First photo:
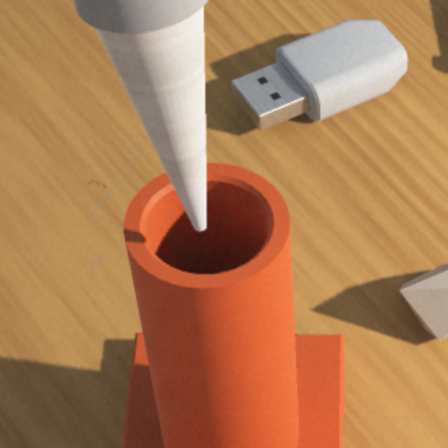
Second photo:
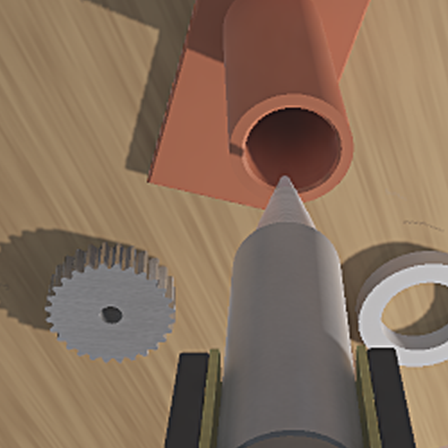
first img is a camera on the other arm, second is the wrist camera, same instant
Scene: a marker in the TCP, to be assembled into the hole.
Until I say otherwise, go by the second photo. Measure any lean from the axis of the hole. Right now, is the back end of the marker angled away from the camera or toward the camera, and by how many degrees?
Toward the camera, 10 degrees
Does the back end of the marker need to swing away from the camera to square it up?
Yes
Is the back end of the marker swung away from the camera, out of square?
No
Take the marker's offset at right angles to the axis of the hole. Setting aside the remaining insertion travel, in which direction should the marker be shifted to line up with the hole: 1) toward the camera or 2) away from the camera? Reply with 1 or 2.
1
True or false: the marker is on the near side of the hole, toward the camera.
False
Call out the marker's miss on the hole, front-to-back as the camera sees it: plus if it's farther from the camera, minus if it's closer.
+4 mm
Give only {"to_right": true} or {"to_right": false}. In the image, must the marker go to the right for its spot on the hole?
{"to_right": true}
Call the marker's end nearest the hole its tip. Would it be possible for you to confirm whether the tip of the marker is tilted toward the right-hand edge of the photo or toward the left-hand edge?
It is tilted toward the right-hand edge.
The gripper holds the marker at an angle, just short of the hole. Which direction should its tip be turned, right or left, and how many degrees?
Left, 2 degrees
